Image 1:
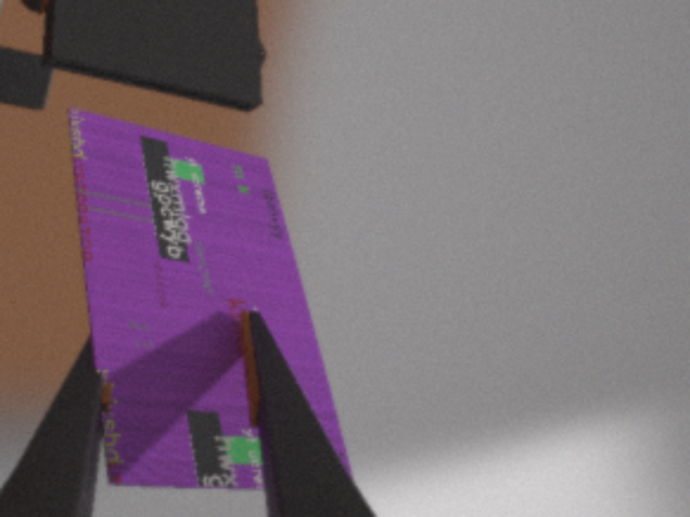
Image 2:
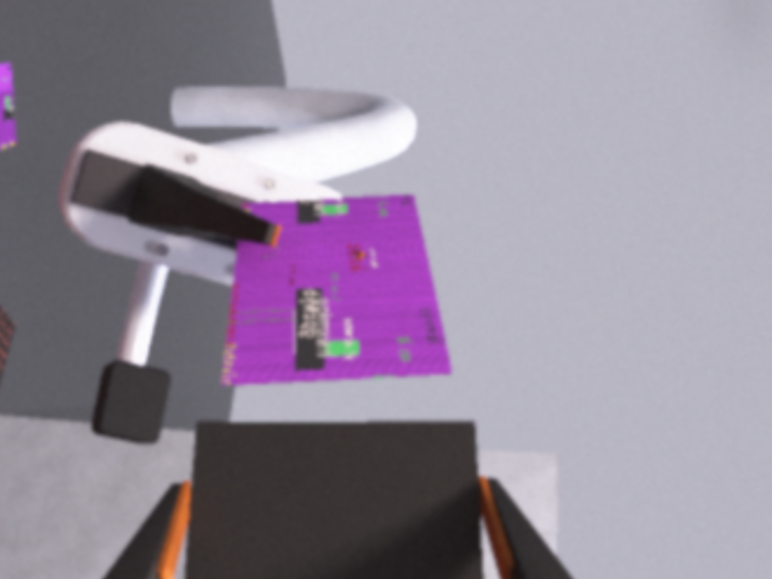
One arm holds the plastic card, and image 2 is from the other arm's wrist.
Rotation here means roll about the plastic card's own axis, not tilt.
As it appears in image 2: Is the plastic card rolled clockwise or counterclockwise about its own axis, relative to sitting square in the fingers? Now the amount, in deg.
counterclockwise, 30°

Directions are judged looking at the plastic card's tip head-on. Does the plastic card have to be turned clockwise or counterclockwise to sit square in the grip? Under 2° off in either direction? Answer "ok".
clockwise

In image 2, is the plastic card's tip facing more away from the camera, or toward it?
toward

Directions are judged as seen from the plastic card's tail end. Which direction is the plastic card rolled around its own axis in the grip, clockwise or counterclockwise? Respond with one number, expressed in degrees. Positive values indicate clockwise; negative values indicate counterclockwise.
+30
